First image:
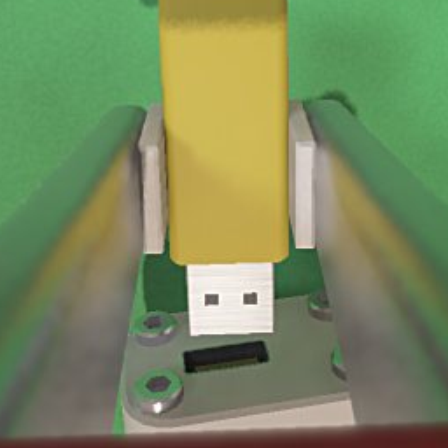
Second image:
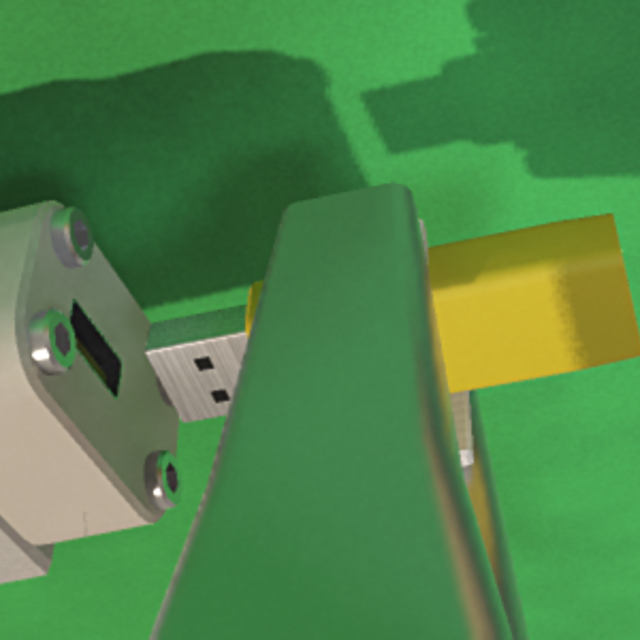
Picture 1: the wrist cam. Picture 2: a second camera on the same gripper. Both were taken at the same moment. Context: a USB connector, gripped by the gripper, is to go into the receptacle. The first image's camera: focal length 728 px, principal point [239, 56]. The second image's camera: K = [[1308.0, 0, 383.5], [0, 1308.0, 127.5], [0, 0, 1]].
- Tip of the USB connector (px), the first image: [231, 325]
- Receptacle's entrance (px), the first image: [225, 356]
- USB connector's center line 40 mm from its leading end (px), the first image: [224, 54]
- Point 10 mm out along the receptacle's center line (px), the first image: [221, 299]
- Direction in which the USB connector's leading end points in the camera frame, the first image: [0.02, 0.97, 0.25]
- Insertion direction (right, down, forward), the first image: [0.06, 0.96, 0.26]
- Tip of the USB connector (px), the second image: [166, 373]
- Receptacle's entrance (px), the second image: [95, 349]
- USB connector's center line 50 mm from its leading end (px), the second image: [613, 287]
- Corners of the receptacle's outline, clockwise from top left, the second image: [73, 298], [121, 362], [116, 399], [66, 335]
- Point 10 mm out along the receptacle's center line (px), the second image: [176, 331]
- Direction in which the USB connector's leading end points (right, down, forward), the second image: [-0.97, 0.21, 0.16]
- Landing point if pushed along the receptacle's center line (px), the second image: [92, 390]
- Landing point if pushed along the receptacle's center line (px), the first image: [235, 378]
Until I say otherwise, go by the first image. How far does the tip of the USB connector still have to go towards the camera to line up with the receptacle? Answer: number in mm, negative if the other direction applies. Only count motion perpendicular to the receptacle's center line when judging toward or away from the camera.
-4.9
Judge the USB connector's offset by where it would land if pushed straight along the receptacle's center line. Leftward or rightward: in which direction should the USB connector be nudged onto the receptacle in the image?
Leftward
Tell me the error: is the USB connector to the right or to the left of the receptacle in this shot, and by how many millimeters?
To the right, 1.2 millimeters
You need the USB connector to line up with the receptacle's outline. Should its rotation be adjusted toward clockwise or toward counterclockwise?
It should be adjusted toward counterclockwise.
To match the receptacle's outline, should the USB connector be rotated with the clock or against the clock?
against
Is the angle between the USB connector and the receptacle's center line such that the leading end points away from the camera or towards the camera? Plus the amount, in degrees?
Towards, 0.1 degrees
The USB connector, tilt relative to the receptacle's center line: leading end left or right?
Left
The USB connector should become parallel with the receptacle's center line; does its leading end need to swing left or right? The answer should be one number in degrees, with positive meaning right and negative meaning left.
2.0
